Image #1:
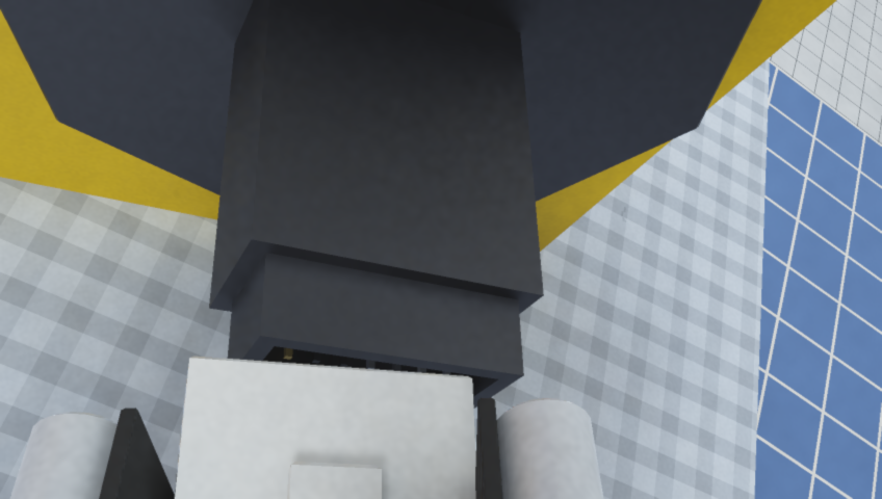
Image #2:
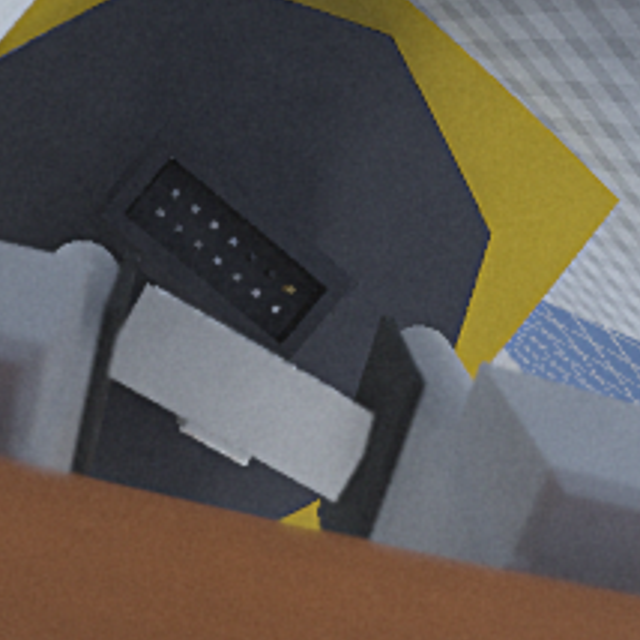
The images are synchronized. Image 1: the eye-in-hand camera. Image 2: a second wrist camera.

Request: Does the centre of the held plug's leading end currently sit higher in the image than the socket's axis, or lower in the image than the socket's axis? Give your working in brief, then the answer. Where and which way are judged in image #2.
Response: Leading end at (229, 372), socket at (226, 250)
Gap along the axis ≈ 5.3 mm
Pushed straight in, it lands at (227, 367)
Its miss has a component of 116.4 px toward the bottom of the picture
Scale that way ≈ 8.5 px/mm
Offset = 116.4 / 8.5 = 13.7 mm
Final answer: Lower
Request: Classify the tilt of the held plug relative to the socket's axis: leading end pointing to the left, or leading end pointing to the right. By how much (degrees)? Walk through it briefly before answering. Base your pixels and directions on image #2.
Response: Leading end at (229, 372)
10 mm back along its center line: (236, 383)
If it were straight, that would be at (236, 383)
The difference has a component of 0.0 px to the left
At about 9.73 px/mm, that's 0.0 / 9.73 = 0.0 mm
Its tail end leans asin(0.0 / 10) = 0° that way
Final answer: 0°
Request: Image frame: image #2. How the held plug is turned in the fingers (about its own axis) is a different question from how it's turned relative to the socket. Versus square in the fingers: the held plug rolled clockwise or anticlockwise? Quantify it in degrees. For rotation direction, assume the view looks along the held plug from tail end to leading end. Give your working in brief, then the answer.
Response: Across its leading end, its midline runs from (211, 404) to (248, 339)
Square in the fingers, that would run from (220, 408) to (238, 335)
So it's rolled about 16° clockwise
Final answer: 16° clockwise
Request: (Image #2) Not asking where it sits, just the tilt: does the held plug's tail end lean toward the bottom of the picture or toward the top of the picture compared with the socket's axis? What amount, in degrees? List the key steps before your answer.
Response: Leading end at (229, 372)
10 mm back along its center line: (236, 383)
If it were straight, that would be at (236, 383)
The difference has a component of 0.0 px toward the top of the picture
At about 9.72 px/mm, that's 0.0 / 9.72 = 0.0 mm
Its tail end leans asin(0.0 / 10) = 0° that way
Final answer: 0°
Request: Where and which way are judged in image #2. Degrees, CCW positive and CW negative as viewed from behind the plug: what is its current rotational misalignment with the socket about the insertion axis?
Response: 10°
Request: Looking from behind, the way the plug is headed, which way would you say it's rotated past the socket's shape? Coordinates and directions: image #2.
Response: Counterclockwise.
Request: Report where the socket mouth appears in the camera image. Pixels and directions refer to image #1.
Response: (375, 378)
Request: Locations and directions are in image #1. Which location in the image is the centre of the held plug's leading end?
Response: (327, 382)
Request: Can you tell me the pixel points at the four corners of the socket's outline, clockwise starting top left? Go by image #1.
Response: (274, 346), (499, 379), (461, 405), (248, 377)
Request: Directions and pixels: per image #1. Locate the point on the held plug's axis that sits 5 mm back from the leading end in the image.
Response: (326, 437)
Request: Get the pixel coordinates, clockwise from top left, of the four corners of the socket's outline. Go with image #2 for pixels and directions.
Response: (171, 156), (328, 288), (281, 345), (123, 213)
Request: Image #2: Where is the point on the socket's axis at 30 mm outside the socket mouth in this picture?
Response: (247, 245)
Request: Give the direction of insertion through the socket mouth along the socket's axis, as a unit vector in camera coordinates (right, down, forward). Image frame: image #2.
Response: [-0.07, -0.16, 0.98]
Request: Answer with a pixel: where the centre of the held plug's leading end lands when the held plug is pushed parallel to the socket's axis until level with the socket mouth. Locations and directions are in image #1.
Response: (329, 327)
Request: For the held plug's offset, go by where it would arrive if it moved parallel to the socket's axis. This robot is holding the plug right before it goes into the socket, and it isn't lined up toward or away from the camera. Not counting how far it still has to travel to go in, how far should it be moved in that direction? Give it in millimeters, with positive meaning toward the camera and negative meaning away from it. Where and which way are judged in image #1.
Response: -12.9 mm
